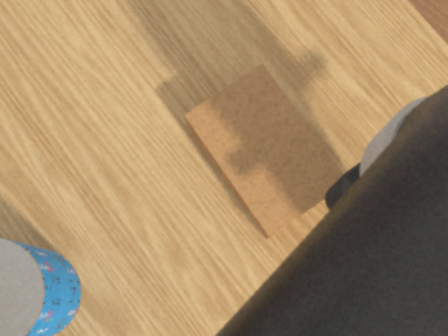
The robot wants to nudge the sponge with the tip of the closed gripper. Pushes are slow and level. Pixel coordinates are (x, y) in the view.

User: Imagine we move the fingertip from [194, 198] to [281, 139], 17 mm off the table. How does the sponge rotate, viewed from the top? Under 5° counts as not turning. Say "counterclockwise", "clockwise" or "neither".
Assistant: neither
